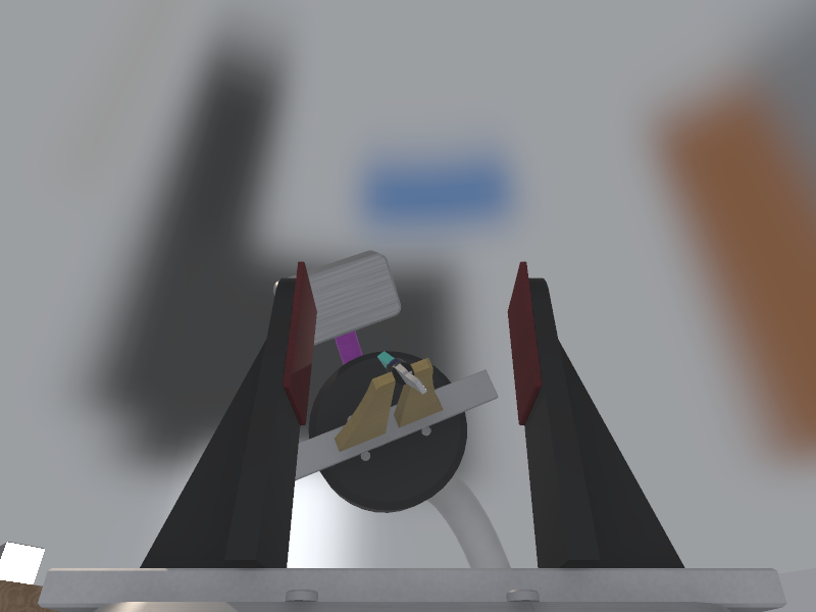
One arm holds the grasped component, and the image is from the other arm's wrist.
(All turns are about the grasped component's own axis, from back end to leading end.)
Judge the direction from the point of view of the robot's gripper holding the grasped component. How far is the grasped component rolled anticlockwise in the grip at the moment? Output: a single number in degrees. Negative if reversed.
-17
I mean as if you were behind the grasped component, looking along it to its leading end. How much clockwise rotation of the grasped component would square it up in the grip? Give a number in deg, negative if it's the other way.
-17
